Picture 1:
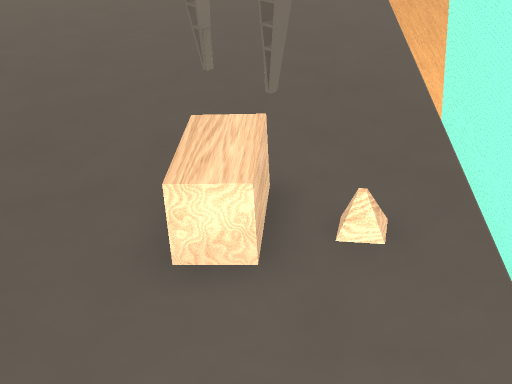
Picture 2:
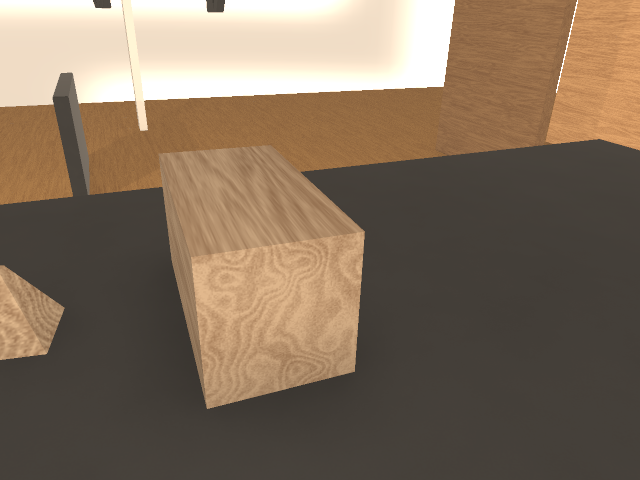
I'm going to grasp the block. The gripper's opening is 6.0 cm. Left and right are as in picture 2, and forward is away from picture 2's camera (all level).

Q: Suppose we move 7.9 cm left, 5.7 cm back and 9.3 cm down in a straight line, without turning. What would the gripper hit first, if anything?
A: Nothing
